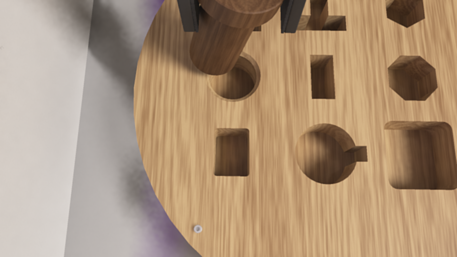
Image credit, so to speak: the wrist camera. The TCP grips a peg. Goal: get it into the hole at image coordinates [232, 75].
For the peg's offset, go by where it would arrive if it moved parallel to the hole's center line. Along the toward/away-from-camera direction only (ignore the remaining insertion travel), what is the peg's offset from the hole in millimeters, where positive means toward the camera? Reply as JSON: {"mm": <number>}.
{"mm": -11.0}
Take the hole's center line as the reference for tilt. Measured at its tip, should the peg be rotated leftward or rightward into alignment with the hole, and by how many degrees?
Rightward, 13°
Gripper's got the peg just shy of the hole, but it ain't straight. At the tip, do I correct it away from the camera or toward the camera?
Away
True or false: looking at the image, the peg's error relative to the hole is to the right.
False
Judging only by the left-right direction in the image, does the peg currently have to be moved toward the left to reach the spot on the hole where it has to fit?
No
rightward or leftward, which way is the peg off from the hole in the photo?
leftward
